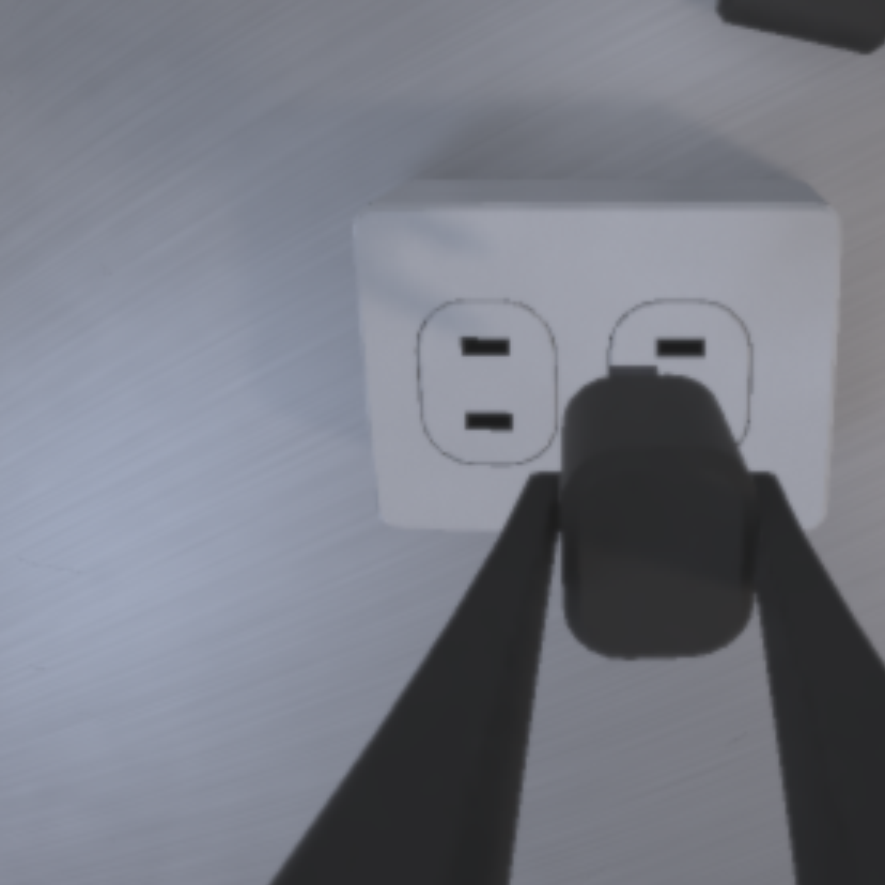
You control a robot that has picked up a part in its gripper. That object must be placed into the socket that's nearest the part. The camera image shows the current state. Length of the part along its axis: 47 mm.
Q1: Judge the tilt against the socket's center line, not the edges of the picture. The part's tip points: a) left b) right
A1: a

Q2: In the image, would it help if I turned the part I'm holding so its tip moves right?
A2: Yes

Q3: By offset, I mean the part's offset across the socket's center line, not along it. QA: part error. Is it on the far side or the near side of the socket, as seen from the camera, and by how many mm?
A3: Near side, 4 mm

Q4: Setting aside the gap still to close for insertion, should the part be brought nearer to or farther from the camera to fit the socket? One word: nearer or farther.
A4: farther

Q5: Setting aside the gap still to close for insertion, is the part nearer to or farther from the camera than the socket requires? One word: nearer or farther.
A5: nearer

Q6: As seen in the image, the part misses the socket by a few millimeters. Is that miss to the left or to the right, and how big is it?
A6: To the left, 7 mm

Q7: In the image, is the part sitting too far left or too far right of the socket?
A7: Left

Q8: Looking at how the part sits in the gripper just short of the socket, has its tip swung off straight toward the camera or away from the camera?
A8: Its tip has swung 3° away from the camera.

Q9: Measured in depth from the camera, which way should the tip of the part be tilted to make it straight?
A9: Toward the camera
